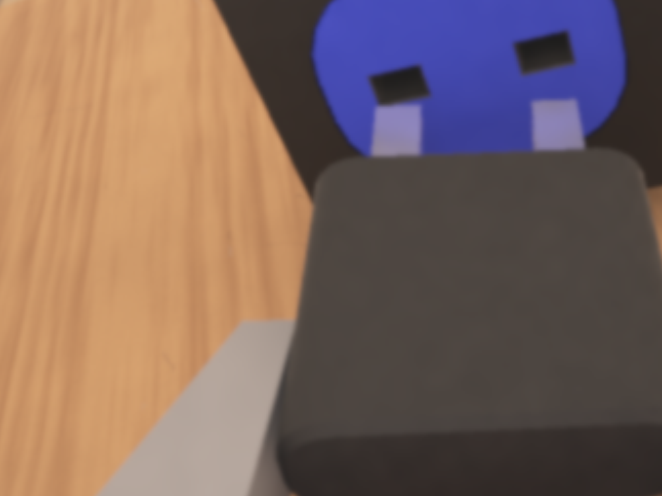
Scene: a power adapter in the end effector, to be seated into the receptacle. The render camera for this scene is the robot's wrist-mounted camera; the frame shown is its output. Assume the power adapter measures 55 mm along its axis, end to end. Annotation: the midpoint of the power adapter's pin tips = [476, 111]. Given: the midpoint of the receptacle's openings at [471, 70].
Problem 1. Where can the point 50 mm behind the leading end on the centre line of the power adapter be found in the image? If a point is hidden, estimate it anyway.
[490, 422]
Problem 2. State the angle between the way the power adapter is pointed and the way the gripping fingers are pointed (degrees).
5 deg
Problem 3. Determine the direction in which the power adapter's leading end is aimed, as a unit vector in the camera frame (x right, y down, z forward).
[-0.04, -0.66, 0.75]
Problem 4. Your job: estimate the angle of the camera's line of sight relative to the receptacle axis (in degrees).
32 deg
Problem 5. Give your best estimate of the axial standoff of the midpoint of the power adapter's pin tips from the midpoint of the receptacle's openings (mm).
6 mm
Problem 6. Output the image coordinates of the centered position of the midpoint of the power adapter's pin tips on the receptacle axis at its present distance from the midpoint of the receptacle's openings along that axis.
[471, 93]
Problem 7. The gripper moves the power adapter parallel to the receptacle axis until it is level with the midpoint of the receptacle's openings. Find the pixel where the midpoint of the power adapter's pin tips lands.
[476, 87]
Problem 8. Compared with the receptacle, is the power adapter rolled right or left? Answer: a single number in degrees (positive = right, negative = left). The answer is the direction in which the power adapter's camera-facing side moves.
13
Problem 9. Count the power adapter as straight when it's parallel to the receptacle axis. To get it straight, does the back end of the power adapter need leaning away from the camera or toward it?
Toward the camera
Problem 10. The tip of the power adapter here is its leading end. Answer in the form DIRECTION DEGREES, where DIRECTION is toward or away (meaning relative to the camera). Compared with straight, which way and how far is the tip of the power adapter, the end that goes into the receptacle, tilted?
toward 5
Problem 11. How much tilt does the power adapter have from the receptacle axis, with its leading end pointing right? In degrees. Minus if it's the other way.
-1
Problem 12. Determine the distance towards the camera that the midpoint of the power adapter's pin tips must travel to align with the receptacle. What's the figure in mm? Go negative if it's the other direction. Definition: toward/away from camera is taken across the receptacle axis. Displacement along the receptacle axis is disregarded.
3
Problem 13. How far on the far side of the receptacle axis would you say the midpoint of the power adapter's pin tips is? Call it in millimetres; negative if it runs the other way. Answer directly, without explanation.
3
